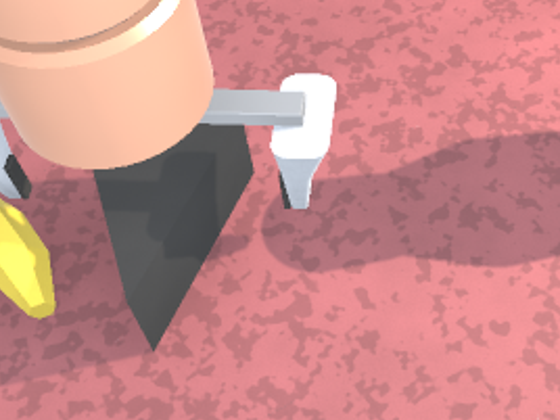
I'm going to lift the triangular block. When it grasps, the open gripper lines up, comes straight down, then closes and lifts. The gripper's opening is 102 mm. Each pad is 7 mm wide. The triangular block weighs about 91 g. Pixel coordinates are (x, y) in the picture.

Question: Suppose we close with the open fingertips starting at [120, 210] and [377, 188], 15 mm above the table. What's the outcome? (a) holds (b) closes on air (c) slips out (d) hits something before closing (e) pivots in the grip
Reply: d
